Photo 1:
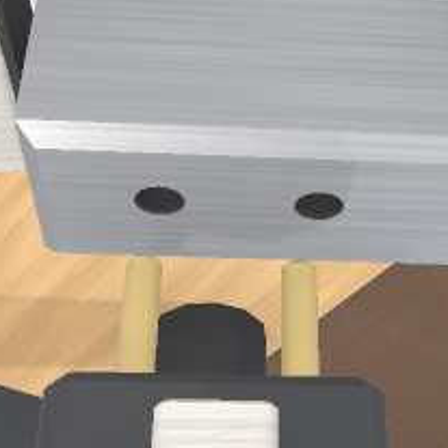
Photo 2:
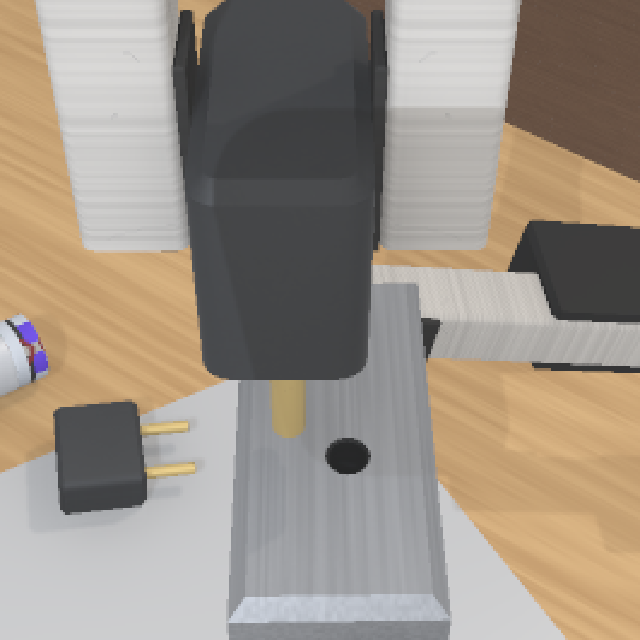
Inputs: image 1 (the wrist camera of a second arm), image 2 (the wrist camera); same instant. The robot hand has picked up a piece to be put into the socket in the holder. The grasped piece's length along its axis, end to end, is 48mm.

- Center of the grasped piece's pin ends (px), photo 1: (222, 264)
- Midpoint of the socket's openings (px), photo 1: (239, 203)
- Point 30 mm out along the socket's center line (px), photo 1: (232, 443)
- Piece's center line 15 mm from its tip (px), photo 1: (218, 376)
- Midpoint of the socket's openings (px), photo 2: (345, 400)
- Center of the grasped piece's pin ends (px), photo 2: (289, 371)
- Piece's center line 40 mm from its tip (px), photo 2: (283, 142)
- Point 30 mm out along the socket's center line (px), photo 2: (350, 242)
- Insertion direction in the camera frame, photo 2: [-0.01, 0.71, 0.70]
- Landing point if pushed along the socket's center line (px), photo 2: (290, 390)
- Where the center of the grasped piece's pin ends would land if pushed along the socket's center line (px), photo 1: (223, 237)
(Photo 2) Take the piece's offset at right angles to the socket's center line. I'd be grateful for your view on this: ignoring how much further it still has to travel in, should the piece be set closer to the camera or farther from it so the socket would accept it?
closer
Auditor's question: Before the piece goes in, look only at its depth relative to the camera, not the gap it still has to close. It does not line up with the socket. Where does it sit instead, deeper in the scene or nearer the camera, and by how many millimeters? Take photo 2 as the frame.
Deeper in the scene, 2 mm
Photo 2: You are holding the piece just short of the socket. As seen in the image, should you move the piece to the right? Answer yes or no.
Yes
